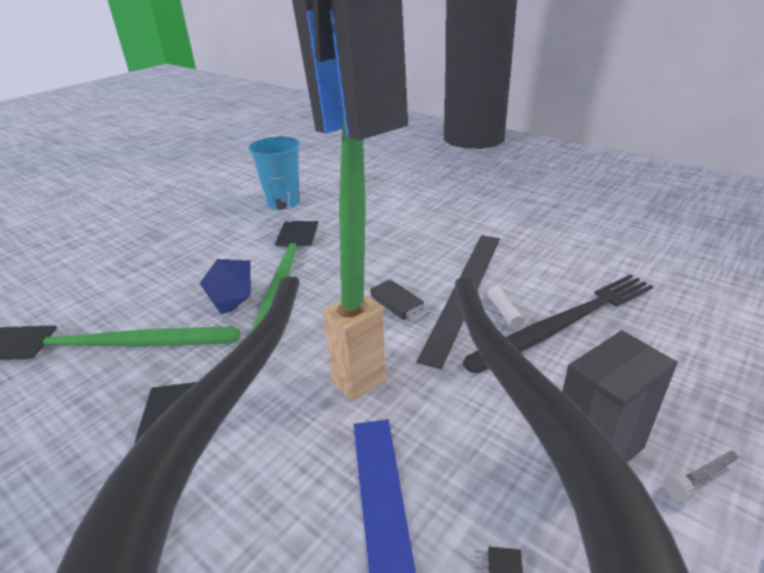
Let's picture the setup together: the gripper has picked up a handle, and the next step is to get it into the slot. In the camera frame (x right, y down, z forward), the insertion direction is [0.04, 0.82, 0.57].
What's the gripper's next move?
Tilt the handle's top 4 degrees left and 7 degrees to the far side, pivoting on its leading end. Shift the handle 2.0 mm to the far side. Then guide it straight in.
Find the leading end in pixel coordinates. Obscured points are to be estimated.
(352, 306)
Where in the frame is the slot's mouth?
(352, 308)
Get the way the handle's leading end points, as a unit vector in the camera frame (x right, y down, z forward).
[-0.04, 0.75, 0.66]
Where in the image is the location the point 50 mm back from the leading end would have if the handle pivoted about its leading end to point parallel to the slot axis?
(345, 219)
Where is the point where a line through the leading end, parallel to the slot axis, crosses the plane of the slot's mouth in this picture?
(353, 310)
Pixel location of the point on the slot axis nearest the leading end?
(352, 304)
